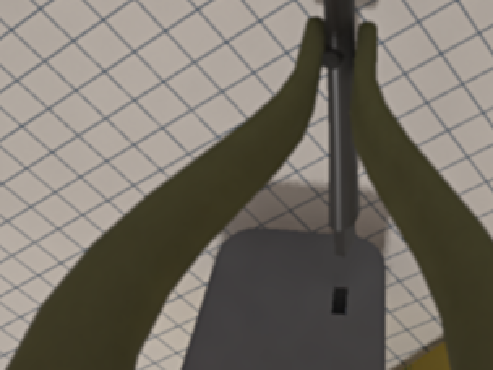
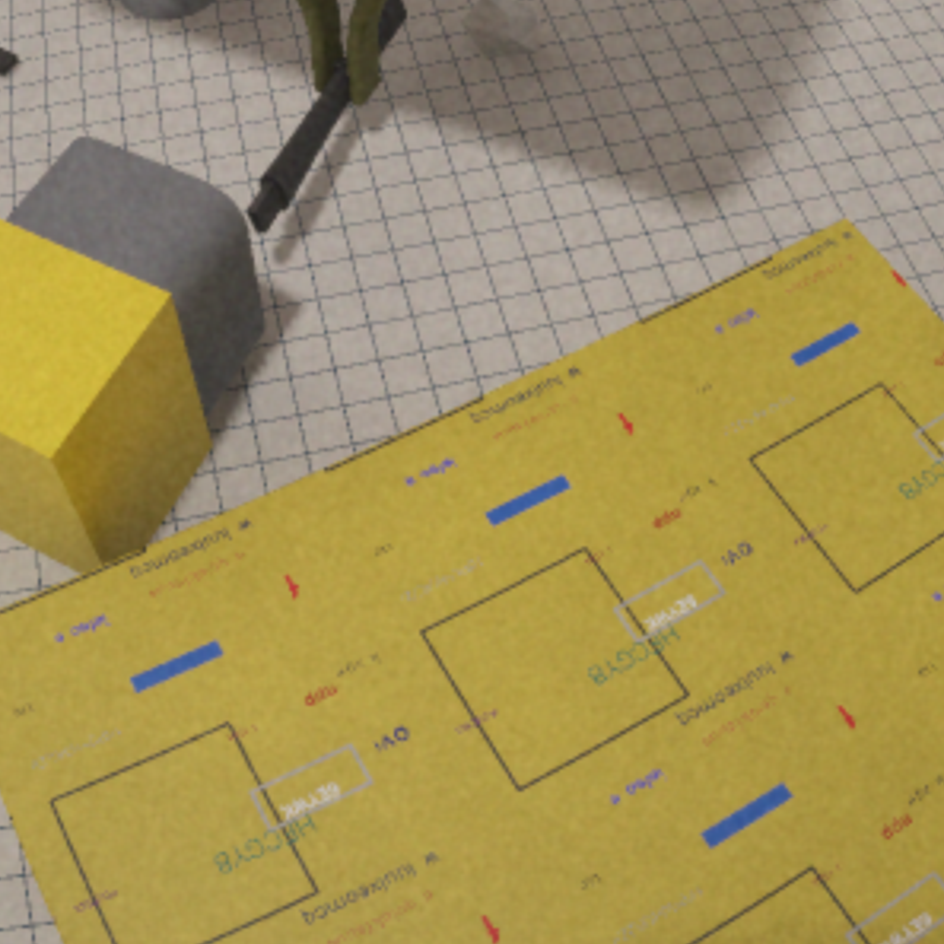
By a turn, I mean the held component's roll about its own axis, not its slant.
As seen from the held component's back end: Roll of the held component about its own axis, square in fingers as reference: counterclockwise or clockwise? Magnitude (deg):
Clockwise, 18°
